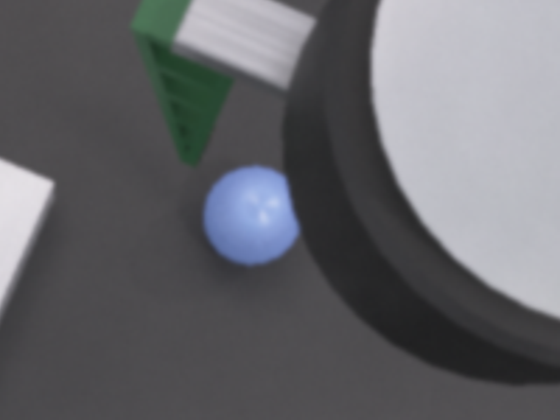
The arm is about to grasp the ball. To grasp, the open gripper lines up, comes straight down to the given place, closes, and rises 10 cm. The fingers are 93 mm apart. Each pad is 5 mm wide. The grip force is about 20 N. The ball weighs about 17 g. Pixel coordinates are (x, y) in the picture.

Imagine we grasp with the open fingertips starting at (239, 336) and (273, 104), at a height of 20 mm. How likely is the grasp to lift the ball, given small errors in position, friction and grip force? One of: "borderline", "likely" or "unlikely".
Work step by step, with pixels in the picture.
Way in: clear.
The fingers overlap it by 18 mm from their tips.
Width at the pads: 37 mm
Once gripped, the pads press on it about 10° from head-on.
Weight: about 17 g
Center of mass: (252, 215), 2 mm horizontally from the middle of where it's gripped
The pads can hold that.
Answer: likely
